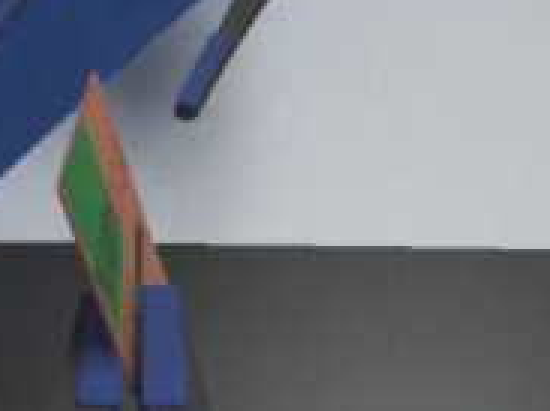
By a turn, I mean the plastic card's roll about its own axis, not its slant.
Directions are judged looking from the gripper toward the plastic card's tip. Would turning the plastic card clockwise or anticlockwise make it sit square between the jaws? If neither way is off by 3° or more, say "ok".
Clockwise
